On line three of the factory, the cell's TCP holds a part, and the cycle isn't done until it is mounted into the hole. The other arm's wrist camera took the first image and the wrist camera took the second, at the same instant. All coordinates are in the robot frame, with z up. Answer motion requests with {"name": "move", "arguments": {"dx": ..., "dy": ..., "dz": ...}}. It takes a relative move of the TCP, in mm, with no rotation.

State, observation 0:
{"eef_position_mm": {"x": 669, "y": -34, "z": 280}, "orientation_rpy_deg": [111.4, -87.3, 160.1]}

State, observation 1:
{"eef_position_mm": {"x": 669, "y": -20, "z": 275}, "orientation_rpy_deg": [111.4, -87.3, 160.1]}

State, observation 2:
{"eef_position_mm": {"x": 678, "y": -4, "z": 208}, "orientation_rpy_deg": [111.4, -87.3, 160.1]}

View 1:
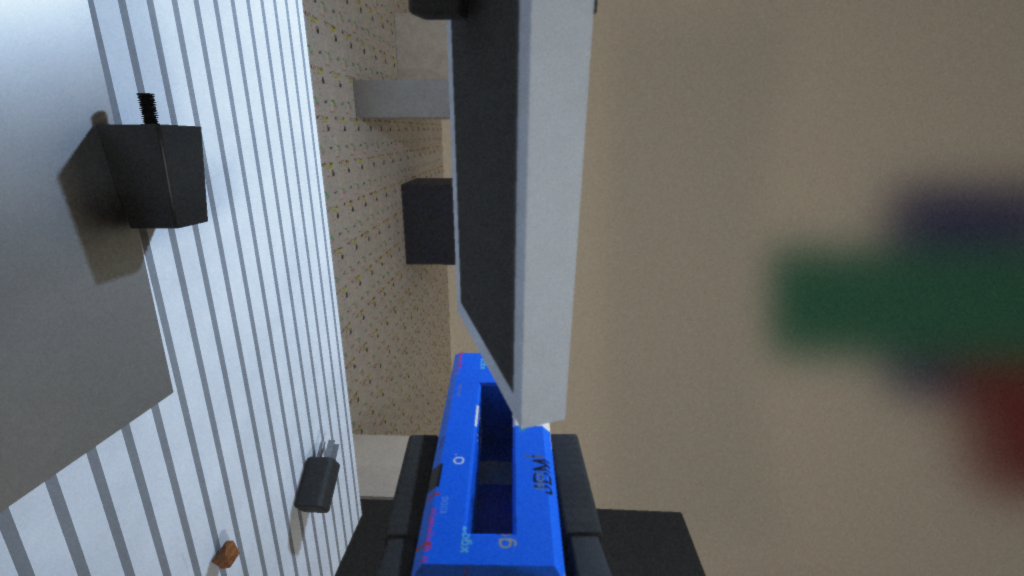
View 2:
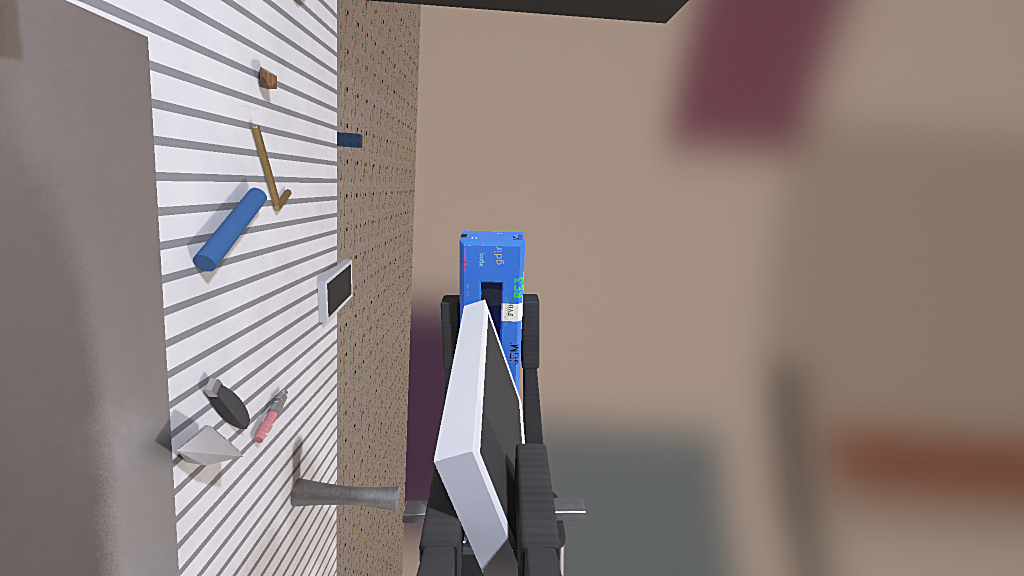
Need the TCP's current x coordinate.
678 mm
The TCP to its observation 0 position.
{"name": "move", "arguments": {"dx": -9, "dy": -30, "dz": 72}}
